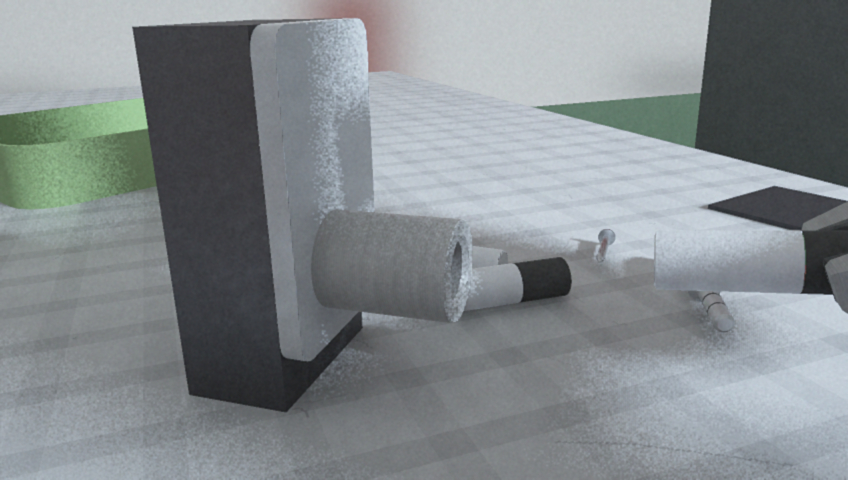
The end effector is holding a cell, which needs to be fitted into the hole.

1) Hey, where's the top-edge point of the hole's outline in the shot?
[462, 241]

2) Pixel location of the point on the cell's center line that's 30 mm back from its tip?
[795, 262]

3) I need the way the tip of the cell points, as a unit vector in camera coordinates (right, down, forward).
[-0.93, -0.01, 0.36]

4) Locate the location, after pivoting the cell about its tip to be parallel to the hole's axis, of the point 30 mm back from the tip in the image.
[793, 271]

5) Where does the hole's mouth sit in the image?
[460, 271]

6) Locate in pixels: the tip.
[654, 259]

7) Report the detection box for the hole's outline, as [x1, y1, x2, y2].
[451, 241, 467, 301]

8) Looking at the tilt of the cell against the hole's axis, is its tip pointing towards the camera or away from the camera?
away

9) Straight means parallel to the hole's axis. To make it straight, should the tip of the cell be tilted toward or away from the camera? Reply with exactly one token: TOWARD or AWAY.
TOWARD

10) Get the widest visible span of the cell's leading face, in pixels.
59 px

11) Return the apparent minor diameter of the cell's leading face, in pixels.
3 px

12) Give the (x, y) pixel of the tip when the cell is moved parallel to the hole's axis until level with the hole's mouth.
[465, 243]

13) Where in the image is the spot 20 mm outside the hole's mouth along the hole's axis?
[537, 279]

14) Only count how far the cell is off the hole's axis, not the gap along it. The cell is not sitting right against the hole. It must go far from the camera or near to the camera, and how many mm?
Near to the camera, by 3 mm.

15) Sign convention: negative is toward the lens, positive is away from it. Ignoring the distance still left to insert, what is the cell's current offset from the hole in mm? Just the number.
3

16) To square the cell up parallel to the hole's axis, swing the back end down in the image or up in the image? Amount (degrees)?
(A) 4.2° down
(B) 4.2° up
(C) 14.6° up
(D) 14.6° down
A

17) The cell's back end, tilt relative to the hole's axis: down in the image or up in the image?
up
